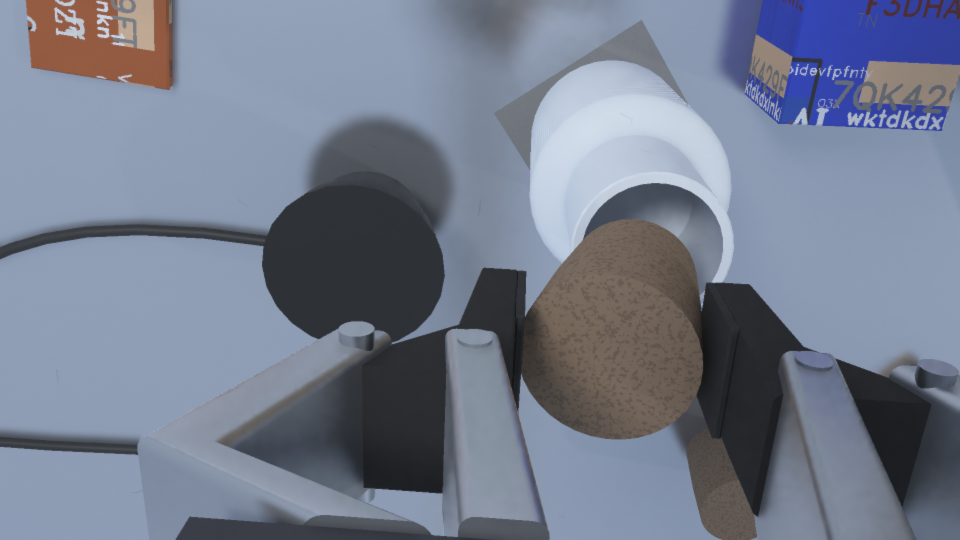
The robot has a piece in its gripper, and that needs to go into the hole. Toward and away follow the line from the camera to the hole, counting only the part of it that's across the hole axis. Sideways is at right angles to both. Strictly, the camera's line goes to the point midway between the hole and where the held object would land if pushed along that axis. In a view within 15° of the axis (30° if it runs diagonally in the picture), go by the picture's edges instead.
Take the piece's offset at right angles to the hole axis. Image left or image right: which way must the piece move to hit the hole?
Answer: Image right
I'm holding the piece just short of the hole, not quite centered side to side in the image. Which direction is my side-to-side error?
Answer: Leftward.
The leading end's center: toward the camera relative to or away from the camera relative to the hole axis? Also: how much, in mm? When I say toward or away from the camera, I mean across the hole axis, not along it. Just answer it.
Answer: Away, 1.5 mm
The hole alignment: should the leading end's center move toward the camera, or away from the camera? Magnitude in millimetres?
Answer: Toward, 1.5 mm
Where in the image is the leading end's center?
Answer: (631, 278)
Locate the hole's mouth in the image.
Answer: (651, 250)
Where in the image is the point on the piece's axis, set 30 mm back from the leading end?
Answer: (610, 350)
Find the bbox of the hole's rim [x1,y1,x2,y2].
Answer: [582, 183, 723, 314]
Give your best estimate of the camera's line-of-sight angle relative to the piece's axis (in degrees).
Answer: 23 deg
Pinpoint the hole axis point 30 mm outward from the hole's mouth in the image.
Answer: (676, 312)
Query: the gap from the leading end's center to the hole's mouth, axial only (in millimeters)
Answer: 6.7 mm
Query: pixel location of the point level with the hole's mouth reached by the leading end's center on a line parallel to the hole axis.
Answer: (628, 266)
